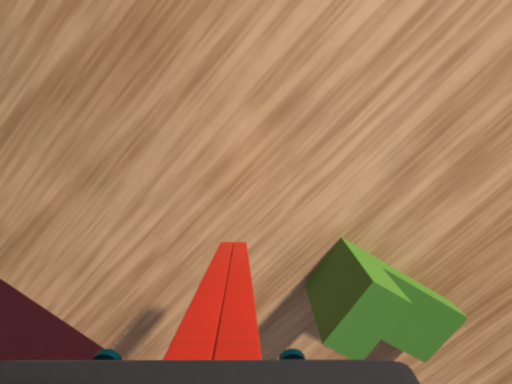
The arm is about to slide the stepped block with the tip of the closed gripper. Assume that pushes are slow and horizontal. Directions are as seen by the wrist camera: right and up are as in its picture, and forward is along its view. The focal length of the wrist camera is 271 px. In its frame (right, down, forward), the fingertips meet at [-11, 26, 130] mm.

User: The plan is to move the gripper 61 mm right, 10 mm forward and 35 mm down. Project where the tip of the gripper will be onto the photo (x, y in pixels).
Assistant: [352, 310]

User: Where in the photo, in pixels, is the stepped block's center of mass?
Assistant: [375, 301]

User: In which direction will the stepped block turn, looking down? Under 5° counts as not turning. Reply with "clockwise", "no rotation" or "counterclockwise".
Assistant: no rotation
